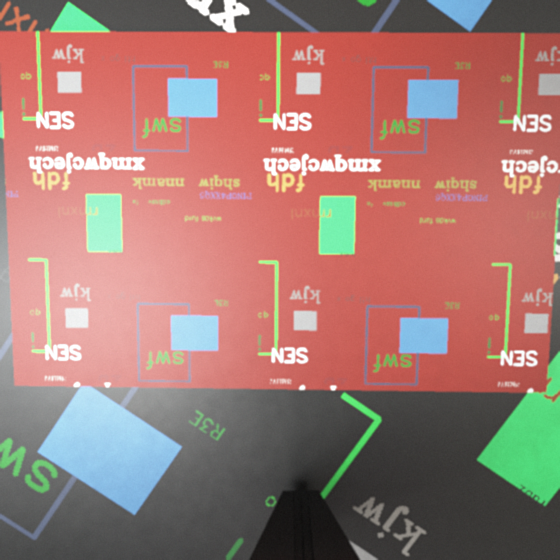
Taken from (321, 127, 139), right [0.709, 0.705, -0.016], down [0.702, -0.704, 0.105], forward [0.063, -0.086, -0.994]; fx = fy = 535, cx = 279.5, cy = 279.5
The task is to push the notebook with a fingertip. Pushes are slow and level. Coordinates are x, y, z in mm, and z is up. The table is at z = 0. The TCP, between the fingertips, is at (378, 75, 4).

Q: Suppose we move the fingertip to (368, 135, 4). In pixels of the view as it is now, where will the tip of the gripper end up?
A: (442, 331)

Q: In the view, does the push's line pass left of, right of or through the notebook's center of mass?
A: Right of it

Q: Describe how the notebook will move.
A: It slides, and turns counterclockwise by about 15° (seen from above).

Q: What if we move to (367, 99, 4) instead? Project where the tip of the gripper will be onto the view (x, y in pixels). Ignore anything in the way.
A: (335, 424)

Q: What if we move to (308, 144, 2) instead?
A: (298, 138)

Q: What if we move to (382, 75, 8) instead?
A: (314, 532)
